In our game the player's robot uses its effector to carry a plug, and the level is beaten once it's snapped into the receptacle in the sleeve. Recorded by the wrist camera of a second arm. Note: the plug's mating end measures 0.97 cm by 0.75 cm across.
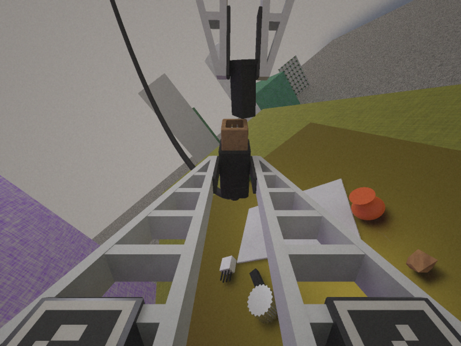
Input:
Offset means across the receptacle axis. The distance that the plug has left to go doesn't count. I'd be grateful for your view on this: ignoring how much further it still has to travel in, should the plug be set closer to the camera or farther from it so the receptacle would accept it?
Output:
closer

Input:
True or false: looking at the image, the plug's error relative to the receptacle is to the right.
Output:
True

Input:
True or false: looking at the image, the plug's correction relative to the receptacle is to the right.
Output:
False

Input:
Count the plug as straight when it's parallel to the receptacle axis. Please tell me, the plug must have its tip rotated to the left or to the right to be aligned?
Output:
To the left.

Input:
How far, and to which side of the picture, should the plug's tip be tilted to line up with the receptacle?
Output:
2° to the left

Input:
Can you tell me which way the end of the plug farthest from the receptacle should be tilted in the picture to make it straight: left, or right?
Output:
Right

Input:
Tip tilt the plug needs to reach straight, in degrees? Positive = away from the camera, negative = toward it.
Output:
+5°
